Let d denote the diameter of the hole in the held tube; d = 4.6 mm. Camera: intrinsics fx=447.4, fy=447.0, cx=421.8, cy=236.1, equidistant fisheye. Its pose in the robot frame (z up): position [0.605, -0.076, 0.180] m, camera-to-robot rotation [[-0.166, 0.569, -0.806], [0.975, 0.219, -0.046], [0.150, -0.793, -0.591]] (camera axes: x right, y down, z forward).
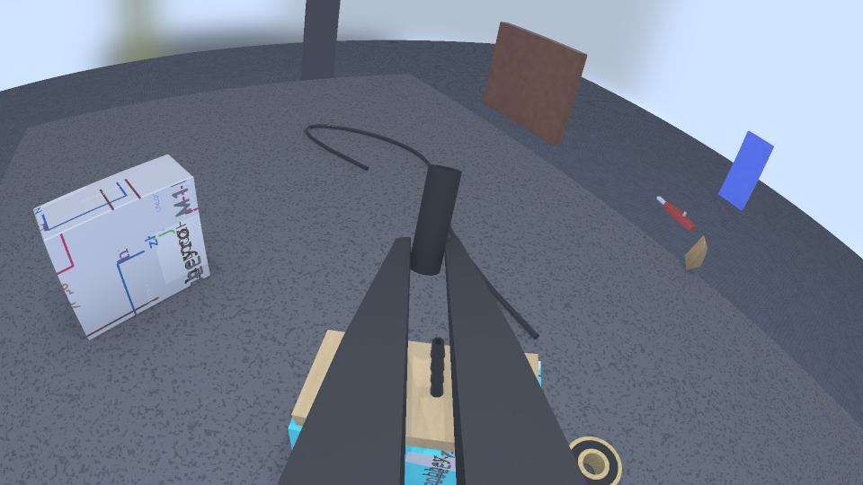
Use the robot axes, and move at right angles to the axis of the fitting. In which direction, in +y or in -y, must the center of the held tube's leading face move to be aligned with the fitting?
+y
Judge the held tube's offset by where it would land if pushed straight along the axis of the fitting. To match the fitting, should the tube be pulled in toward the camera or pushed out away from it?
Pulled in
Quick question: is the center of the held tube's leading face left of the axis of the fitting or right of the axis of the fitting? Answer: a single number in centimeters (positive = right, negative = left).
-0.39
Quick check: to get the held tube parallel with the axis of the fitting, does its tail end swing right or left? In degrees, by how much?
Left, 11 deg
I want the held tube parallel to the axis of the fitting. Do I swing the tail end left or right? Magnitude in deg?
Left, 11 deg
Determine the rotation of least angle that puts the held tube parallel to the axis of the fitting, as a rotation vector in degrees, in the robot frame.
[9, 20, 3]
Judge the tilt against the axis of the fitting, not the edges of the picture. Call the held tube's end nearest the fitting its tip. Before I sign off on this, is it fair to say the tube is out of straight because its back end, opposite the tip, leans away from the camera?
Yes
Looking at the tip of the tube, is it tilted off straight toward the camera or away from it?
Toward
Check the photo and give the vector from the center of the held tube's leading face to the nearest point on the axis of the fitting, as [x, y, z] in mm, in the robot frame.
[13.7, 6.0, 1.0]
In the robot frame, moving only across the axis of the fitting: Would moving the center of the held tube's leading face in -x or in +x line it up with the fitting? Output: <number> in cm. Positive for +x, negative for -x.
1.37
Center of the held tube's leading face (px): (424, 269)
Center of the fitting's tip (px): (438, 341)
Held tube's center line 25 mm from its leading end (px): (442, 181)
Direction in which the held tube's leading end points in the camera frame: [-0.19, 0.94, 0.28]
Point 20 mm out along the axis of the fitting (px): (439, 287)
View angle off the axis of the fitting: 41 deg
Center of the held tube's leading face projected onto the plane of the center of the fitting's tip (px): (424, 304)
